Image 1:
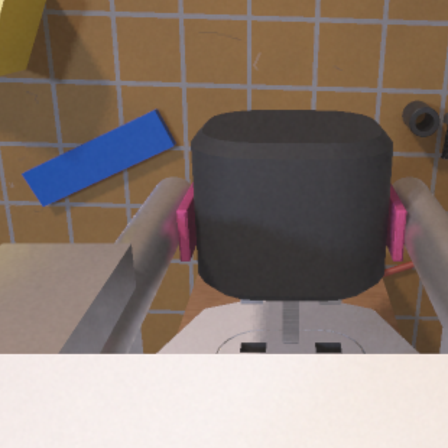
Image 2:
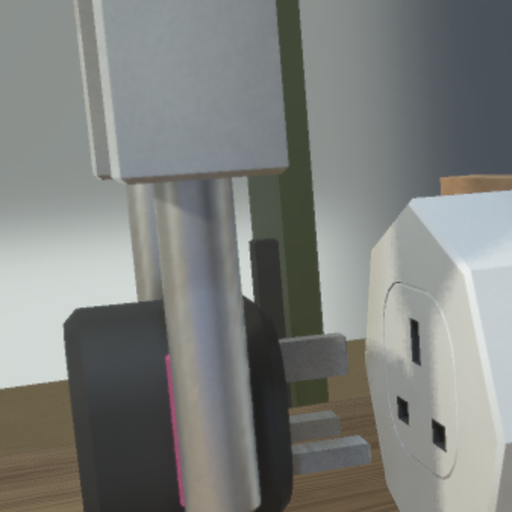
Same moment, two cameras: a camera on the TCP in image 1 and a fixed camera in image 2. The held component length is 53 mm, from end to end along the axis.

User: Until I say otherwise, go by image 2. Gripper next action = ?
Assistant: It's lined up and straight, so guide it straight in.
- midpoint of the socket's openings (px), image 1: [290, 367]
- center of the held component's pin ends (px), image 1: [290, 320]
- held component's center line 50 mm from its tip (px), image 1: [292, 137]
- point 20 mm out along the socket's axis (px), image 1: [290, 304]
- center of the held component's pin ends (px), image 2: [347, 389]
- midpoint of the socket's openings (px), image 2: [417, 377]
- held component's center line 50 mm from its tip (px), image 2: [92, 423]
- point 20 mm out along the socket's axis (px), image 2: [323, 390]
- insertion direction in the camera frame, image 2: [0.95, -0.11, 0.29]
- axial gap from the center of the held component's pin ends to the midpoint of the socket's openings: 14.9 mm
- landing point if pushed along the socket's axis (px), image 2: [417, 380]
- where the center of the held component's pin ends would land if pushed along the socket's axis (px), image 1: [290, 366]
